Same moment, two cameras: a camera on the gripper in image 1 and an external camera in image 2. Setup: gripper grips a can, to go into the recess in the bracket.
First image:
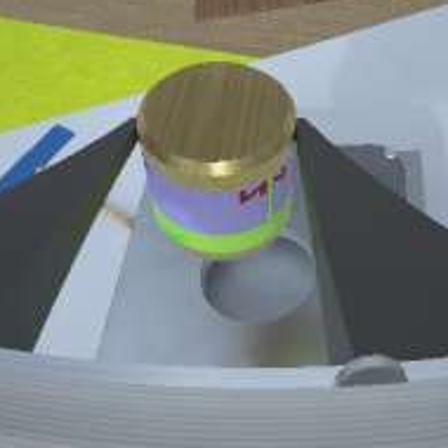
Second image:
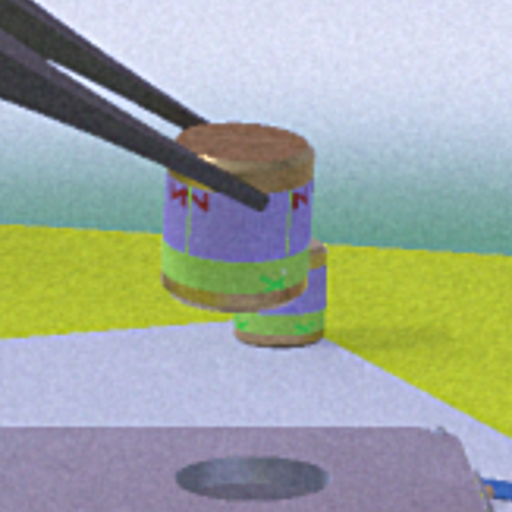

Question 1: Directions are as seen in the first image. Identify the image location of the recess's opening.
(257, 271)
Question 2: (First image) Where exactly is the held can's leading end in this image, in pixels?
(222, 207)
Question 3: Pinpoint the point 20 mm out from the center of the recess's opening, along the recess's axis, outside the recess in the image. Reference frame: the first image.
(247, 239)
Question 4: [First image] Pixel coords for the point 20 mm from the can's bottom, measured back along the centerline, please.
(219, 158)
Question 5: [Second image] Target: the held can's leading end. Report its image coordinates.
(233, 289)
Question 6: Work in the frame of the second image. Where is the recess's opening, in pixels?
(253, 478)
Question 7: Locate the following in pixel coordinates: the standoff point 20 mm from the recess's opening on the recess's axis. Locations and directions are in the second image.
(255, 396)
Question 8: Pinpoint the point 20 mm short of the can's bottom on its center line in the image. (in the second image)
(238, 210)
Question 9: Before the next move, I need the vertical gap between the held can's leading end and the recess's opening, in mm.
46
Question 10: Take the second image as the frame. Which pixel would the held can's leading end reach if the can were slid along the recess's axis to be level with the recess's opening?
(228, 476)
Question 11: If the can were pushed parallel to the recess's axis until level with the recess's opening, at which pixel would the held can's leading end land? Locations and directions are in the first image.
(250, 287)
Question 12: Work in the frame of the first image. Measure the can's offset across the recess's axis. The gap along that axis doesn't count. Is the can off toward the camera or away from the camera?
toward the camera
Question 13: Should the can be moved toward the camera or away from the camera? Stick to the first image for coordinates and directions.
away from the camera
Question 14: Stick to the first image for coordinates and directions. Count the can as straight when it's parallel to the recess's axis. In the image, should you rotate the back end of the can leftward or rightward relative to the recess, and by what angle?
Leftward, 8.5°
